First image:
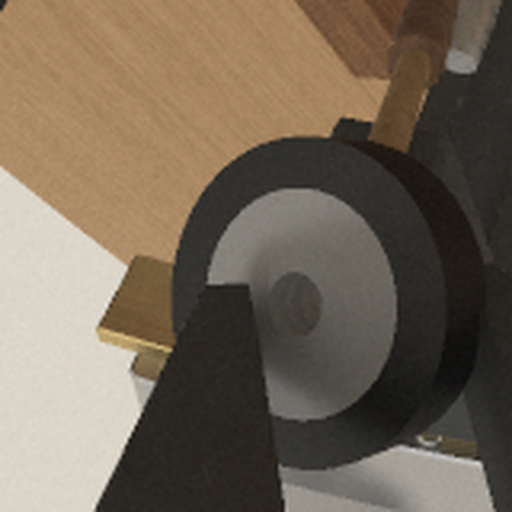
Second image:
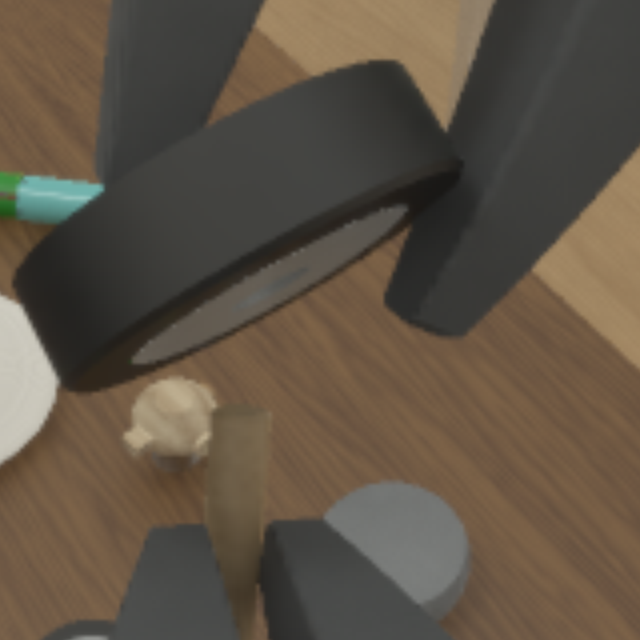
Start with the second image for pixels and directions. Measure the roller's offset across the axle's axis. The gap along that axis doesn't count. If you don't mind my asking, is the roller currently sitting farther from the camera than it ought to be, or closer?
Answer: closer
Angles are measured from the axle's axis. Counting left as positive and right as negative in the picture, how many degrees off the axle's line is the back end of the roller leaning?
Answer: 31°
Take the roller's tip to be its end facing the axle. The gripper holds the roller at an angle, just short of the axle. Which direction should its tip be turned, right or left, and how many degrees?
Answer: Left, 31 degrees
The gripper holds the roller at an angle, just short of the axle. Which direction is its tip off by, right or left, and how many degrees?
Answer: Right, 31 degrees
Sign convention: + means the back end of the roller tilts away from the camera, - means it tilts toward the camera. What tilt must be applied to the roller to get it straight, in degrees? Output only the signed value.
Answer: -16
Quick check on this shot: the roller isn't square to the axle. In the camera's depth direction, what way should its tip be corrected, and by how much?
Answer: Away from the camera, 16°
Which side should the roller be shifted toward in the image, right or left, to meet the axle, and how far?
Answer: Left, 2 mm
